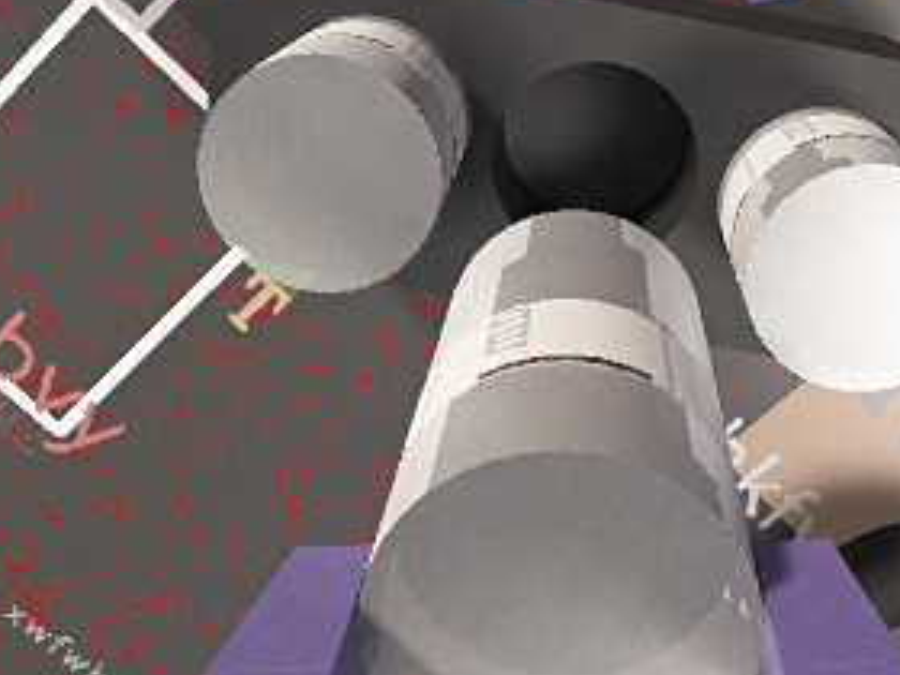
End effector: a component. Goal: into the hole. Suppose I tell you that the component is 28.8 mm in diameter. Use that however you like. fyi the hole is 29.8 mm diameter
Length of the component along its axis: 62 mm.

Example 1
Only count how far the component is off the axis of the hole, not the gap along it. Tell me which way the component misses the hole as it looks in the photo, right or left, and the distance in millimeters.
Left, 2 millimeters

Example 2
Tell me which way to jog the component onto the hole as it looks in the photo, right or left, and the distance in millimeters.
Right, 2 millimeters

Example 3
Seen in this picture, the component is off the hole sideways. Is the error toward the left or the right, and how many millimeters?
Toward the left, 2 mm

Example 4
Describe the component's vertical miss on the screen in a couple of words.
Too far down

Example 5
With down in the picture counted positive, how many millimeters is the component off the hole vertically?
9 mm
